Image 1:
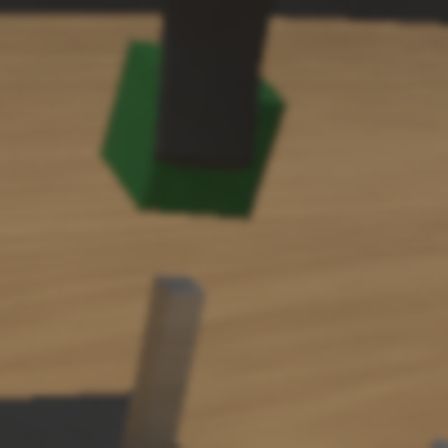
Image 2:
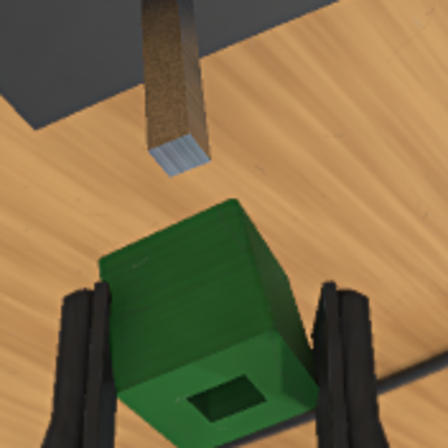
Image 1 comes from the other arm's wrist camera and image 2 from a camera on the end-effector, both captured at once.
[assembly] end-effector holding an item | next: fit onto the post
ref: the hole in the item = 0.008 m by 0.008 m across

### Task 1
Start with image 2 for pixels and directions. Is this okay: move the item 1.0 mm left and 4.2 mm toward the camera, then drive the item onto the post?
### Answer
No. Swing the item's back end 6° left and 5° away from the camera, pivoting on its leading end. Roll it 3° counterclockwise, as seen from its back end. Then make that move, and guide it straight on.
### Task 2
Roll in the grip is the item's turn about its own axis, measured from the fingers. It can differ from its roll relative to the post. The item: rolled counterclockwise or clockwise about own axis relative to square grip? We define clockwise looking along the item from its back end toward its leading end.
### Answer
Counterclockwise
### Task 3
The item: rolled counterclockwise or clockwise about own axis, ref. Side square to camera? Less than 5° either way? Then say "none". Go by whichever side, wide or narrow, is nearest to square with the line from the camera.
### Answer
Counterclockwise
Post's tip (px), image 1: [179, 284]
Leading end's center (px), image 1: [173, 187]
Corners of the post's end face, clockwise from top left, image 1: [153, 276], [189, 276], [206, 292], [170, 293]
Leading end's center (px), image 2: [196, 269]
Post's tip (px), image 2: [179, 156]
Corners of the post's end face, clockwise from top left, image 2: [147, 150], [189, 133], [211, 161], [169, 177]
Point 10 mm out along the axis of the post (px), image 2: [183, 208]
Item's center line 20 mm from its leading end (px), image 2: [224, 387]
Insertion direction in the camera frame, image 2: [-0.09, -0.76, 0.64]
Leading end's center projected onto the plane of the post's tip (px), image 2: [187, 173]
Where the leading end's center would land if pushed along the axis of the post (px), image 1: [156, 282]
